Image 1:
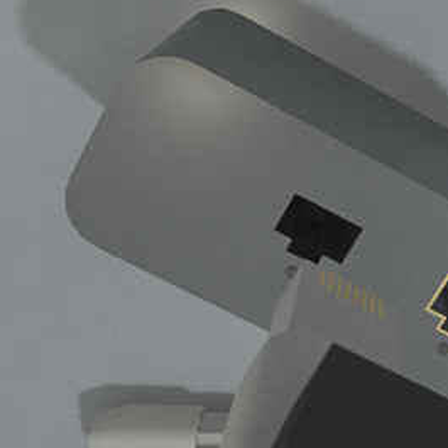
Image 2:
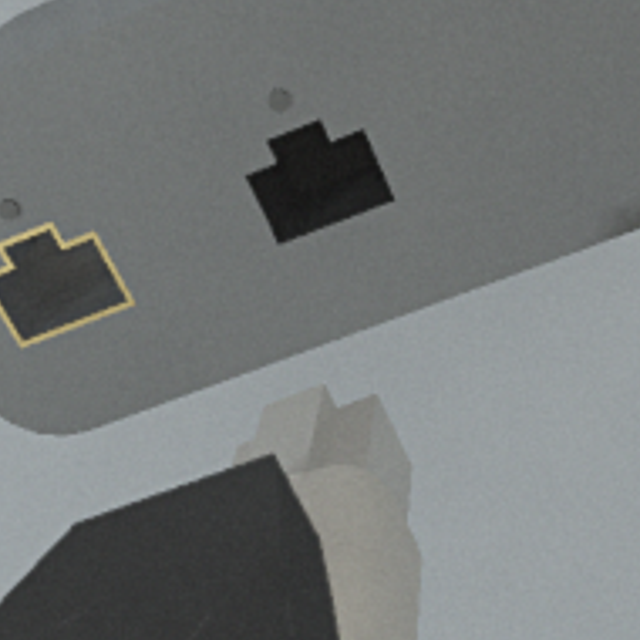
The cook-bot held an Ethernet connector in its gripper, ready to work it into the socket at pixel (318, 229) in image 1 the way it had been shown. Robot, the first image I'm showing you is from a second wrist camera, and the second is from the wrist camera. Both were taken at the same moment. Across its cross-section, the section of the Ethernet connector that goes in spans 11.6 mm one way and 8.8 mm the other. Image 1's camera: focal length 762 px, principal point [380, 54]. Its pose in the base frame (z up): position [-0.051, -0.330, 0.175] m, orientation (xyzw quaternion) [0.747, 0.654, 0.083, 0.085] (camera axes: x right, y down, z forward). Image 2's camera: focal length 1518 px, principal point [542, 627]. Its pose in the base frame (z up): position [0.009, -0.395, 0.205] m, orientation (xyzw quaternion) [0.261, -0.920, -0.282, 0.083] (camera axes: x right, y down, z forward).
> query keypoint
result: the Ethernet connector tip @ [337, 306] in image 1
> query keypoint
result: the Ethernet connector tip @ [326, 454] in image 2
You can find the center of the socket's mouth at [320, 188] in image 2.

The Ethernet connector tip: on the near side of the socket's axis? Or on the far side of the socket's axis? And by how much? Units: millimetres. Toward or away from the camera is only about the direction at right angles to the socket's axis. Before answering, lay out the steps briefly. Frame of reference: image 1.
Image 1: leading end at [337, 306], socket at [318, 229]
Image 2: leading end at [326, 454], socket at [320, 188]
Let g be the gap along the axis, d the offset away from image 1's camera, and s the offset to the right in image 1
s ≈ 3.5 mm
In image 1 it looks 7.8 mm out along the axis: 0.45 g + 0.89 d - 0.03 s = 7.8
In image 2 it looks 18.3 mm out along the axis: 0.33 g - 0.36 d + 0.87 s = 18.3
Solving: g = 36.0 mm, d = -9.3 mm
Final answer: near side, 9.3 mm

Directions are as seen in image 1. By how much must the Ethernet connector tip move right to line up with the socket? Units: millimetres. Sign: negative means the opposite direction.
-3.5
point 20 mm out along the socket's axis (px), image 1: [308, 299]
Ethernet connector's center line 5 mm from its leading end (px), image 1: [334, 333]
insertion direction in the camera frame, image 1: [-0.01, -0.24, 0.97]
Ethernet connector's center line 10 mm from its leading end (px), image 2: [313, 517]
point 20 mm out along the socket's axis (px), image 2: [292, 266]
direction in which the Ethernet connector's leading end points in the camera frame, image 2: [-0.03, -0.54, 0.84]
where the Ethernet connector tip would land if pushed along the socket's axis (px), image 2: [367, 281]
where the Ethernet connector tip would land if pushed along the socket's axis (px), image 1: [347, 176]
